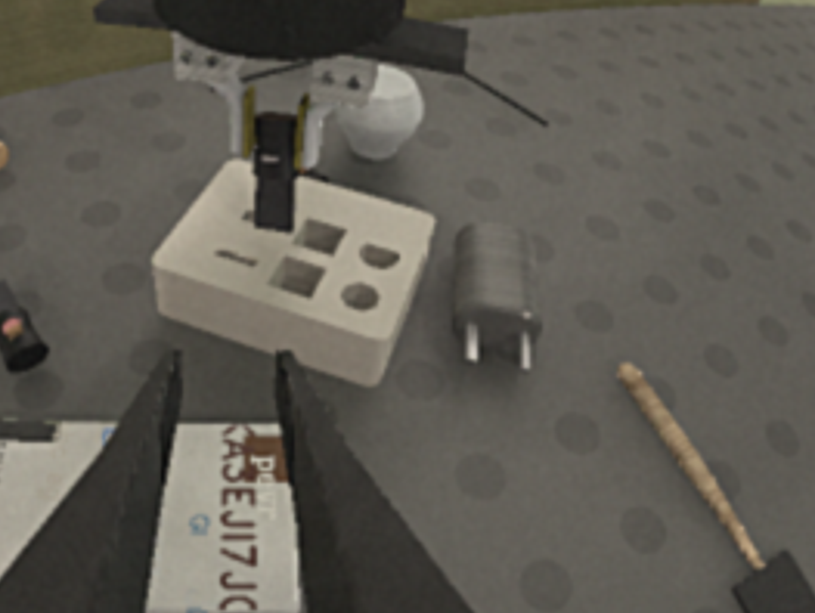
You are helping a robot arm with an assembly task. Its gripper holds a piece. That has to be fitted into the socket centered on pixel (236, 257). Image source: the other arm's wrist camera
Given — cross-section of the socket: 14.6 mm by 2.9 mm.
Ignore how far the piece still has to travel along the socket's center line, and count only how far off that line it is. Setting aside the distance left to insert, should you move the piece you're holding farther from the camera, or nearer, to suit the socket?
Nearer
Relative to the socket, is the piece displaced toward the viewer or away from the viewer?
Away from the viewer
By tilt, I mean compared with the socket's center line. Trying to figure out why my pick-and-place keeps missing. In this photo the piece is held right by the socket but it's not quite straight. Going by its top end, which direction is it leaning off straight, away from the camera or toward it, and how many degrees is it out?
Away from the camera, 19°
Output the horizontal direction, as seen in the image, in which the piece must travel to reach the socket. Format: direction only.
left
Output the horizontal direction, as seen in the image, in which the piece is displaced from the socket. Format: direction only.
right
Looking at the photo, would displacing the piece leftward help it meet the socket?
Yes
